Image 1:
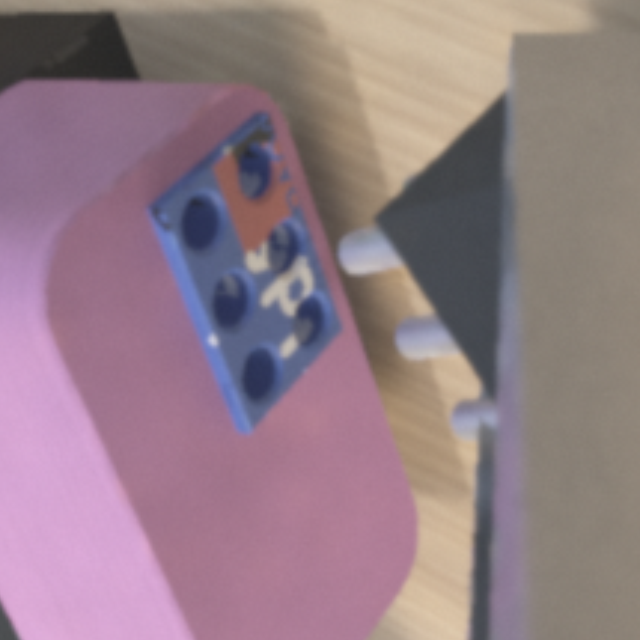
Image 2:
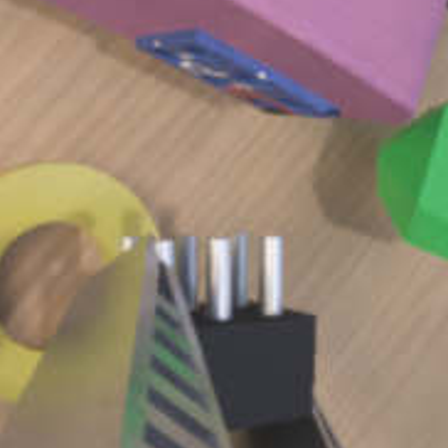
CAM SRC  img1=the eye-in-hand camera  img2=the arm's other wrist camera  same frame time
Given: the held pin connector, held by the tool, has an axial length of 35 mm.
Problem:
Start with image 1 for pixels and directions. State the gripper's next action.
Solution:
Swing the held pin connector's back end 11° down in the image and 18° away from the camera, pivoting on its leading end. Shift the held pin connector 1.2 mm up in the image and 4.5 mm away from the camera. Then slide it straight in.
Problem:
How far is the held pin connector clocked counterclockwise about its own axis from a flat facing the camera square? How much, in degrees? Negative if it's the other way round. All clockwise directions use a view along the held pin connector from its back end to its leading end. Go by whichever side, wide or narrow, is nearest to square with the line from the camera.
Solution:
30
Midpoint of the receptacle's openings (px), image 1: [261, 274]
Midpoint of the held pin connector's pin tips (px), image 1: [441, 306]
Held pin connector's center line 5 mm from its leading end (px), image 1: [470, 301]
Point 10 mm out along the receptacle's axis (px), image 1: [321, 281]
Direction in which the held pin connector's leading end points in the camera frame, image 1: [-0.59, 0.14, 0.79]
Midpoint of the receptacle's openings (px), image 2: [235, 82]
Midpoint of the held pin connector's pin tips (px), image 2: [201, 236]
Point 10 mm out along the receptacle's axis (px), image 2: [219, 128]
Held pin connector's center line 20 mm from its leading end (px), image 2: [201, 340]
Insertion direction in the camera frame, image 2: [0.34, -0.93, -0.15]
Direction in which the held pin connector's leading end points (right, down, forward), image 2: [-0.02, -0.98, -0.20]
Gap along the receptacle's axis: 31.1 mm
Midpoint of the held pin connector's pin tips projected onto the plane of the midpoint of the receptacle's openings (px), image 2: [255, 86]
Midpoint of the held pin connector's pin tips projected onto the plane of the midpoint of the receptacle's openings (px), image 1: [237, 280]
